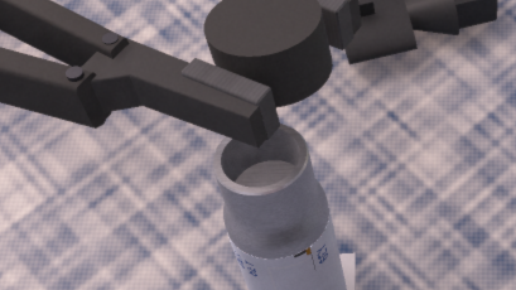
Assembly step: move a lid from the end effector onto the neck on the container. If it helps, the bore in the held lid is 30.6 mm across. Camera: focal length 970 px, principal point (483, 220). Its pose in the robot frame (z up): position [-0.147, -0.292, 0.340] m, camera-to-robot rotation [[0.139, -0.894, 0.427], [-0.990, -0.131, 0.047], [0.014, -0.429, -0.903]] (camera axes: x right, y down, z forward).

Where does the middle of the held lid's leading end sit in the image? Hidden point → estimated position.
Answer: (277, 71)
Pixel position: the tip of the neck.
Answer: (260, 156)
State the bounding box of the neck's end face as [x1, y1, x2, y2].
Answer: [213, 121, 306, 192]
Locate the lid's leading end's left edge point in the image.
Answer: (221, 85)
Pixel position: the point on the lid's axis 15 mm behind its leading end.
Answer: (265, 30)
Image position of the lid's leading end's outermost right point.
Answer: (331, 58)
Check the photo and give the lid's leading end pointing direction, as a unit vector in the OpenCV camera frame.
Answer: [0.06, 0.66, 0.75]
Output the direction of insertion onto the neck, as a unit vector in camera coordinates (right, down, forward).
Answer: [0.00, 0.58, 0.81]
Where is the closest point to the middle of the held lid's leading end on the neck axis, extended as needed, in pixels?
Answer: (249, 118)
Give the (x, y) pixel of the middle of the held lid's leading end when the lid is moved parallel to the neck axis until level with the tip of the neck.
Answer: (286, 110)
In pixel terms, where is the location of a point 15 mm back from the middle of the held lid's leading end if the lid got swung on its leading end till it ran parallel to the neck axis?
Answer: (268, 33)
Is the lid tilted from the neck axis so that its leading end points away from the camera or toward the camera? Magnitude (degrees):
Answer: Toward, 6°
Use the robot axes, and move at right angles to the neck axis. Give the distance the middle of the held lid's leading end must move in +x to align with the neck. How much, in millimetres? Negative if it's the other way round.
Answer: -18.8
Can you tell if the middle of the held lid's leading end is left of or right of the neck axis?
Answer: Right
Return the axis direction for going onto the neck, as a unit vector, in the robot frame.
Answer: [-0.18, -0.04, -0.98]
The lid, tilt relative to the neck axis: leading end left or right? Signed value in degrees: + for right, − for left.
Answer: +1
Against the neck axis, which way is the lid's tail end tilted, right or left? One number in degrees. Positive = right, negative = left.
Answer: -1
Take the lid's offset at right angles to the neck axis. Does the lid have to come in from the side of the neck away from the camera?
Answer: Yes
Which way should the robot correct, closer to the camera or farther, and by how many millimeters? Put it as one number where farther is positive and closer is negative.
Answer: -15.8 mm
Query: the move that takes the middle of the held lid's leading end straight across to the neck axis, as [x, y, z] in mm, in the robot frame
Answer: [-18.8, 3.1, 3.3]
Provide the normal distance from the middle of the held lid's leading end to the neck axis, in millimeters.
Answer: 19.3 mm
